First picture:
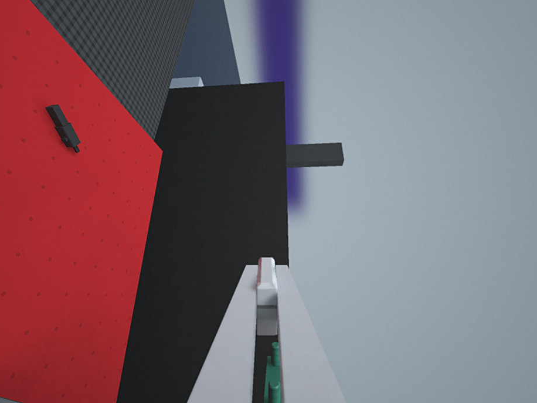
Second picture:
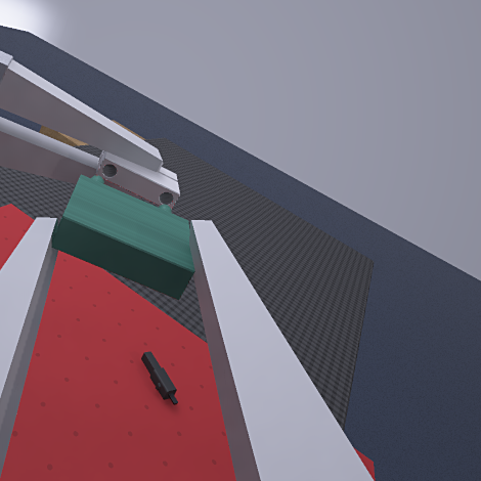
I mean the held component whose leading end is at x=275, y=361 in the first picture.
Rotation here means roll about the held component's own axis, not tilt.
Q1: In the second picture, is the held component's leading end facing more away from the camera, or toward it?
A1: Away

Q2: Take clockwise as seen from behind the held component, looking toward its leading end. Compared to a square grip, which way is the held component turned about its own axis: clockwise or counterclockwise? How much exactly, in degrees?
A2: Clockwise, 22 deg

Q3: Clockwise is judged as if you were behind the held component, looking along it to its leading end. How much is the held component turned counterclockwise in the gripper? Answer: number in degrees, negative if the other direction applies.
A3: -22
